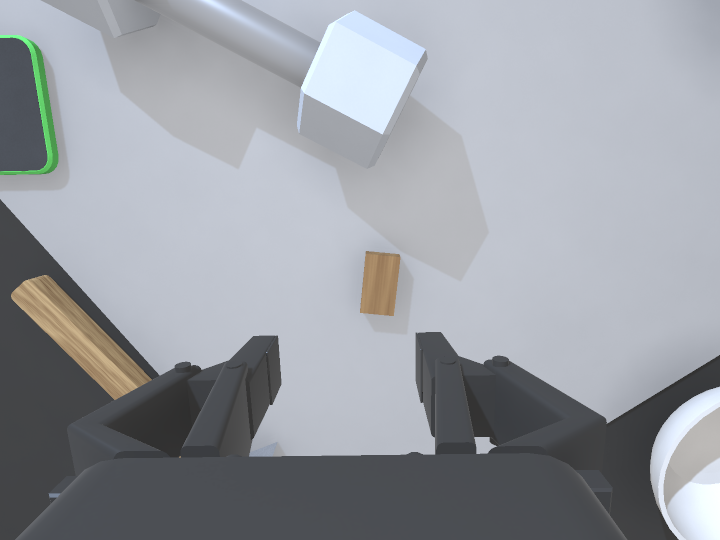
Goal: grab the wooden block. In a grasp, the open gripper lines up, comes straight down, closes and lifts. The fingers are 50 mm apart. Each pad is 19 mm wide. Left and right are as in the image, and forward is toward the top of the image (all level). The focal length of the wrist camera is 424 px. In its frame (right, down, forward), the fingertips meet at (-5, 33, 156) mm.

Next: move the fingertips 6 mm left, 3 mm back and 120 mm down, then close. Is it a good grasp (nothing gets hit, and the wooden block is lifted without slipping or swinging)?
No.

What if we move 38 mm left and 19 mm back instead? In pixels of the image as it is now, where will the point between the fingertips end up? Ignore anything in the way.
(248, 405)

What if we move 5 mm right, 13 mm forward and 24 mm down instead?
(361, 305)

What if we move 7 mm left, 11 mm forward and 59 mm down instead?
(339, 289)

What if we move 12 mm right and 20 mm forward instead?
(380, 307)
